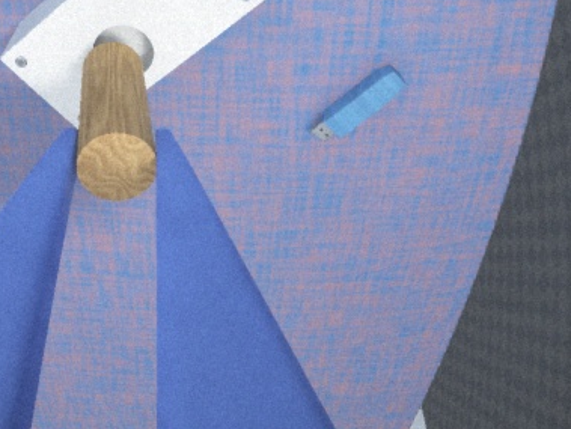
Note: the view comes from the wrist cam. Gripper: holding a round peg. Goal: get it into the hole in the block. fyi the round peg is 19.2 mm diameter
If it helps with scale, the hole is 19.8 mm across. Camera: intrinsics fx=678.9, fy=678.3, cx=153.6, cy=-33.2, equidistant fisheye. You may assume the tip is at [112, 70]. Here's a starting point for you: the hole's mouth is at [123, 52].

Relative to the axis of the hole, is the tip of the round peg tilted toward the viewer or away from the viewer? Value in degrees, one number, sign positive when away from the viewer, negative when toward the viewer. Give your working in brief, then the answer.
If it were straight, the round peg would be seen about 32° from end-on
It's seen about 23° from end-on
Its back end leans 32 - 23 = 9° toward the viewer, so its tip points away from the viewer
Answer: 9
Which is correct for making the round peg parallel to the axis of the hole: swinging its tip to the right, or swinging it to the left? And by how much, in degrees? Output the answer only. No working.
7 deg right
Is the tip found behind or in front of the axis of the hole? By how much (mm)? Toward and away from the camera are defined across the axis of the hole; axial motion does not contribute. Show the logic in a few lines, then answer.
Tip at [112, 70], hole at [123, 52]
Gap along the axis ≈ 6.8 mm
Pushed straight in, it lands at [115, 59]
Its miss has a component of 8.8 px away from the viewer
Scale that way ≈ 2.65 px/mm
Offset = 8.8 / 2.65 = 3.3 mm
Answer: 3.3 mm behind
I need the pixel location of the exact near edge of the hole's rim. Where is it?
[130, 26]
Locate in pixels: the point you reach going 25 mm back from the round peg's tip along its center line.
[114, 105]
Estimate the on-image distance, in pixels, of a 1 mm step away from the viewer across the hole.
2.7
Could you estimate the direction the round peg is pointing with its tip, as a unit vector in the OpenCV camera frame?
[-0.07, -0.26, 0.96]
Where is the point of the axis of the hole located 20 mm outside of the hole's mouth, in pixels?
[115, 85]
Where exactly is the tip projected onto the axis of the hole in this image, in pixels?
[120, 62]
